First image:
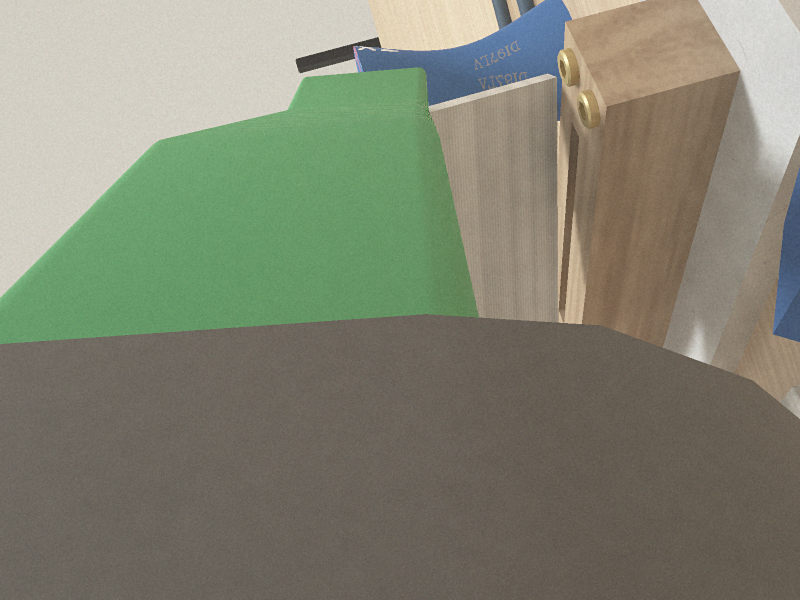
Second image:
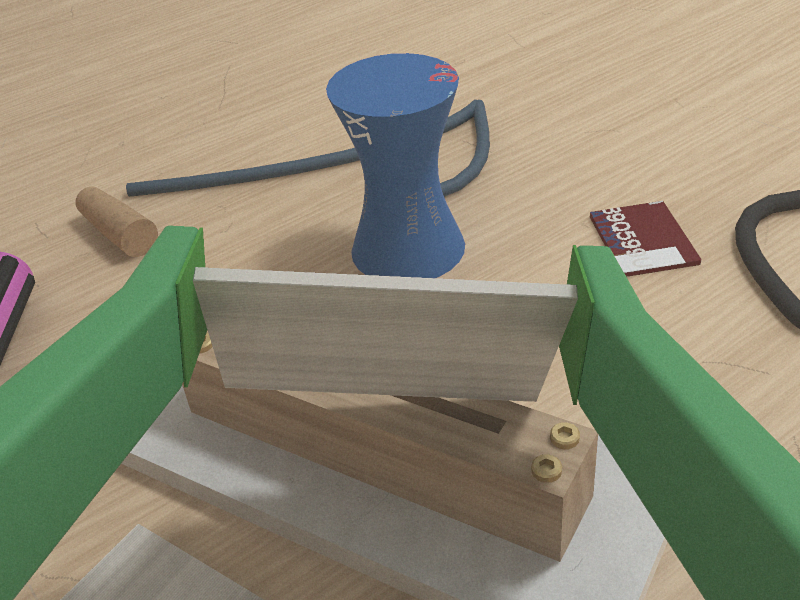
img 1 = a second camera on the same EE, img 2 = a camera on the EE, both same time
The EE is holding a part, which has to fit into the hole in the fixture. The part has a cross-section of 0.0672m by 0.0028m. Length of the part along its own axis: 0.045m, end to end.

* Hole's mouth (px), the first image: [567, 237]
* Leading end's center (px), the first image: [554, 242]
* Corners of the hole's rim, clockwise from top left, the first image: [571, 120], [579, 137], [564, 324], [558, 310]
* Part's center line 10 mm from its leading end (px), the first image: [512, 257]
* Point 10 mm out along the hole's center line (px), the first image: [520, 250]
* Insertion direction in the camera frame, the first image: [0.96, -0.26, 0.03]
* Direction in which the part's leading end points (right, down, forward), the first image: [0.87, -0.31, 0.38]
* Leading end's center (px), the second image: [381, 389]
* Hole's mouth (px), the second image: [365, 379]
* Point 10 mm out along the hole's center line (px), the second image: [360, 346]
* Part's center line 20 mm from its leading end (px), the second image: [383, 347]
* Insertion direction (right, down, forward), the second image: [0.08, 0.76, 0.64]
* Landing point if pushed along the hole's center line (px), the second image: [383, 404]
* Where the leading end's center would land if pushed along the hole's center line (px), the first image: [577, 235]

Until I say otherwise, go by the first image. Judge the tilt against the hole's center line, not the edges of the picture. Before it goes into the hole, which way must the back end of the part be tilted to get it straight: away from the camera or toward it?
The back end must be tilted 21.1° away from the camera.

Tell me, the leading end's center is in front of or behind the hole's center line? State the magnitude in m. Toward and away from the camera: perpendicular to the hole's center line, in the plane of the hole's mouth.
In front, 0.009 m

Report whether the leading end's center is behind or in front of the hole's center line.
In front

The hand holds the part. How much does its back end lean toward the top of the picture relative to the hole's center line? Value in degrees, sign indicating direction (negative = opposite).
-3.9

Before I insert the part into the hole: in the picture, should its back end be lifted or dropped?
Lifted

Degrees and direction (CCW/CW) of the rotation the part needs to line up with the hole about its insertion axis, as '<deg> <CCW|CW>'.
27.3 CW

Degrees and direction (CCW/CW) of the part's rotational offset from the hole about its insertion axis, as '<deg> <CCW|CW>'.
27.3 CCW

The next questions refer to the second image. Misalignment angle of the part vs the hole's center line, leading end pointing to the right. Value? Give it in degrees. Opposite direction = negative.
-4.0

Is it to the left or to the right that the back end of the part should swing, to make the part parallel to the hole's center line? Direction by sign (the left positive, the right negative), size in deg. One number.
4.0

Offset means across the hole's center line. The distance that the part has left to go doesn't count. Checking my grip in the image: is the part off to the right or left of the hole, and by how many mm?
Right, 3 mm

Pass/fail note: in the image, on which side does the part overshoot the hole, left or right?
Right
